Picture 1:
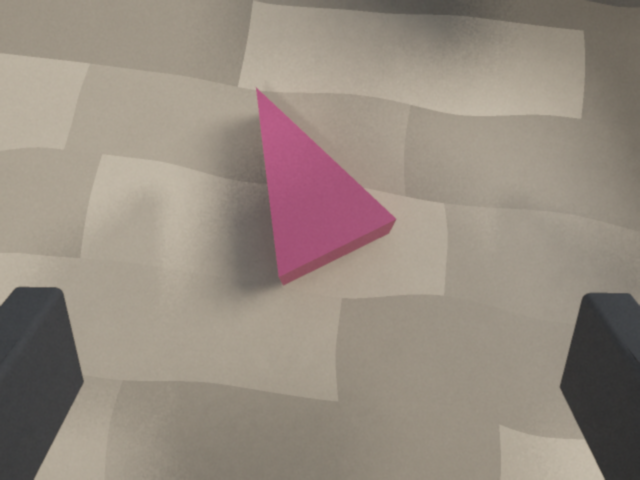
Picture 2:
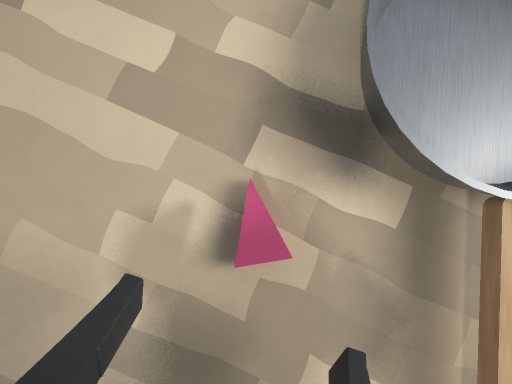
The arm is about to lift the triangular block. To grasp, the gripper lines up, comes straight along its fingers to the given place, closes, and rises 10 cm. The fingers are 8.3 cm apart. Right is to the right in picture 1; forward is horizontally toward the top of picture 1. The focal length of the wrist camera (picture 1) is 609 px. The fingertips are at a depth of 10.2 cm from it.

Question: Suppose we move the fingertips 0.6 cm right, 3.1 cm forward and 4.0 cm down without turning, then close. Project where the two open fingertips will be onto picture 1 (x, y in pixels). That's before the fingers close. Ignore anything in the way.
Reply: [176, 215] and [518, 218]

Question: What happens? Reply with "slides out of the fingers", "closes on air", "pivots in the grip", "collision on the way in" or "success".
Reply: success
